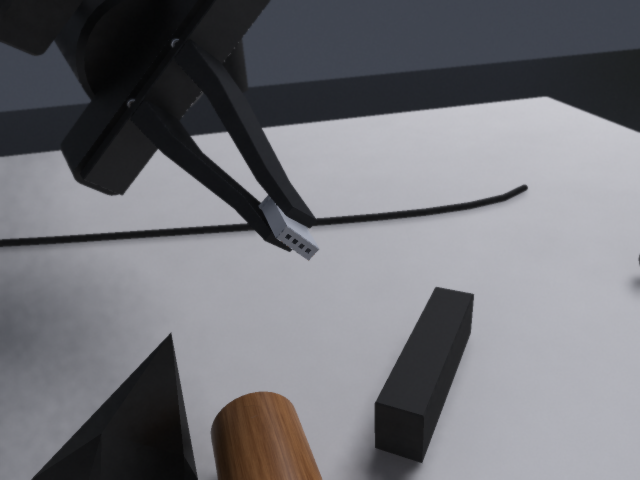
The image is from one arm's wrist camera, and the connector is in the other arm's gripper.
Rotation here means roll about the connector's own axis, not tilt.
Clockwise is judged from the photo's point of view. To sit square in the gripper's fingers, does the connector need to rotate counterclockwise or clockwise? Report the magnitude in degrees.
Counterclockwise, 1.7°
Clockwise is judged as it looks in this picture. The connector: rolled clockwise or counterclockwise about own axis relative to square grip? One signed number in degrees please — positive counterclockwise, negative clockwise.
-1.7
